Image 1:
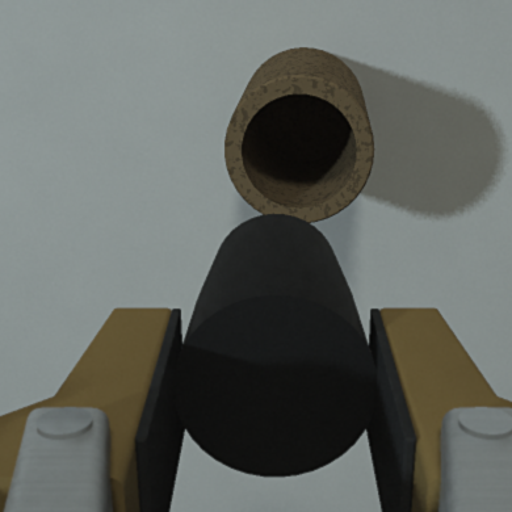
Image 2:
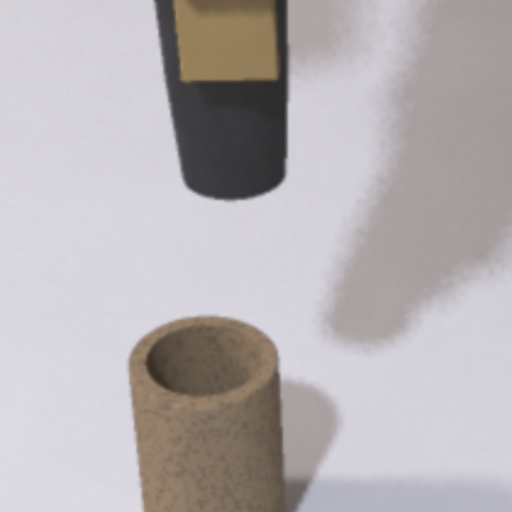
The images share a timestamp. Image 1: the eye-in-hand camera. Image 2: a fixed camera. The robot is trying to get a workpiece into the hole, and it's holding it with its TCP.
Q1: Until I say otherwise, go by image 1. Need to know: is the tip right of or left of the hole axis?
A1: Left
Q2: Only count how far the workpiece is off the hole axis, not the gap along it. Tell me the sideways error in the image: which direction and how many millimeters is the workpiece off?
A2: Left, 2.3 mm
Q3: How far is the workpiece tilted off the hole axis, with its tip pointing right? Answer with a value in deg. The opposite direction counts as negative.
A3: -3
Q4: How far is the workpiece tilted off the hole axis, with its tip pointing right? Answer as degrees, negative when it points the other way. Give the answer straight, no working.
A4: -3
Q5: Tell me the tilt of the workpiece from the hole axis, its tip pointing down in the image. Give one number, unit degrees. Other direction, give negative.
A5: 1
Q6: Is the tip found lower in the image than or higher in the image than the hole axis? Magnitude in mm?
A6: Lower, 8.2 mm
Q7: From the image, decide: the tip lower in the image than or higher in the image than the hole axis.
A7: Lower
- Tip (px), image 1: [275, 273]
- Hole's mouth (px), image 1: [298, 152]
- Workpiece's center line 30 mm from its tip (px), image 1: [275, 359]
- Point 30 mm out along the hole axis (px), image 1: [294, 195]
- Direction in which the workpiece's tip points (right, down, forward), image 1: [0.00, -0.38, 0.92]
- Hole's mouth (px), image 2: [203, 359]
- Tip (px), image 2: [234, 173]
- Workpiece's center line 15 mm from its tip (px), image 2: [228, 98]
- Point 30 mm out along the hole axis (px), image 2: [193, 231]
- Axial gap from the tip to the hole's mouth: 44.0 mm
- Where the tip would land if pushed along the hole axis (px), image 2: [245, 366]
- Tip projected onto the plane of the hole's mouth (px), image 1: [286, 193]
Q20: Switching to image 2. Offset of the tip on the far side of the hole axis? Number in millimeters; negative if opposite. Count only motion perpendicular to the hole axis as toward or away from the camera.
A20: -2.9
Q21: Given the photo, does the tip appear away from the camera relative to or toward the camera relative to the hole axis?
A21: Toward
